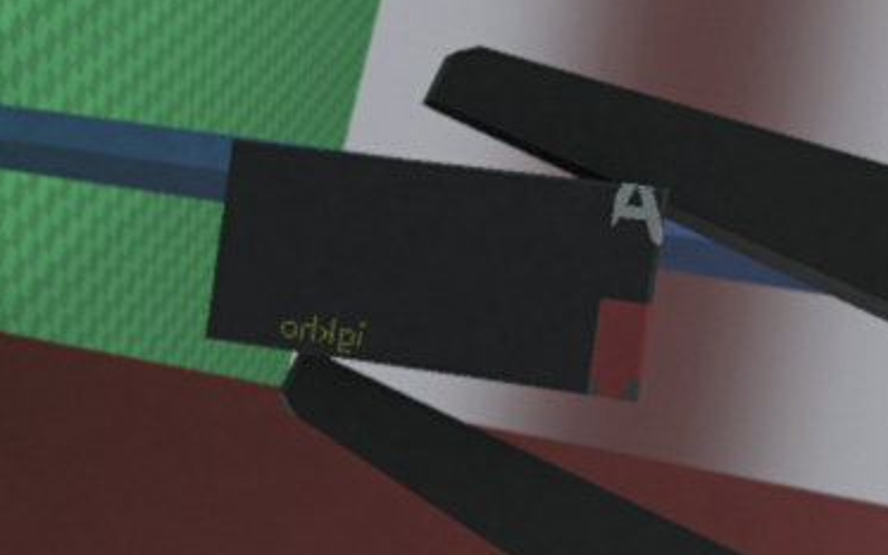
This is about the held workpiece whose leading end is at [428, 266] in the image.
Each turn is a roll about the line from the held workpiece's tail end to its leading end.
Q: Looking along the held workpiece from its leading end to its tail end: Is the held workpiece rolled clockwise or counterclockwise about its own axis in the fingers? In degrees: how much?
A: 18 degrees counterclockwise
